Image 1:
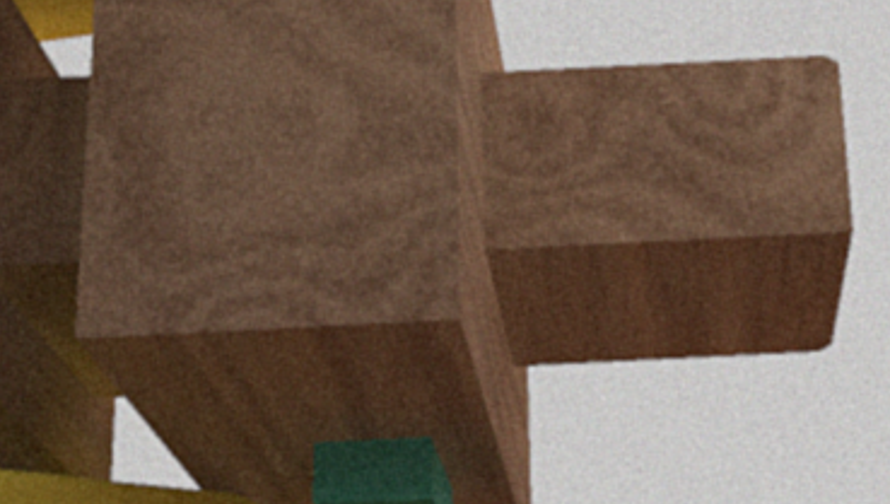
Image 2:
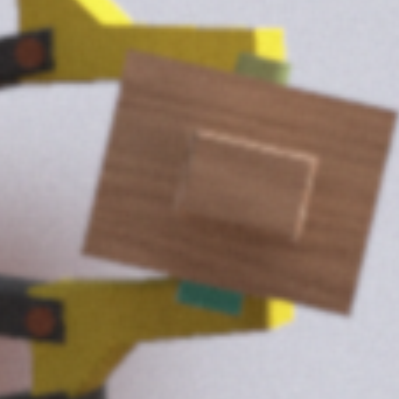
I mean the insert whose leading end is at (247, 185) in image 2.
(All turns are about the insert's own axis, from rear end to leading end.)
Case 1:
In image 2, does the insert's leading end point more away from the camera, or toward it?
toward

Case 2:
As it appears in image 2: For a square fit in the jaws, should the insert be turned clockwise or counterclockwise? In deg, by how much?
15 degrees counterclockwise

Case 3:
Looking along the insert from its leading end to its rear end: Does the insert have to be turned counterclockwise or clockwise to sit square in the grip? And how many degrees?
15 degrees counterclockwise

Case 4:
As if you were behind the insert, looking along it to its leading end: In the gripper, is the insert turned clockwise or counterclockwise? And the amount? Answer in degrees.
15 degrees counterclockwise

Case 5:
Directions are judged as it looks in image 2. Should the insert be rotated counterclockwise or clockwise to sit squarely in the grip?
counterclockwise
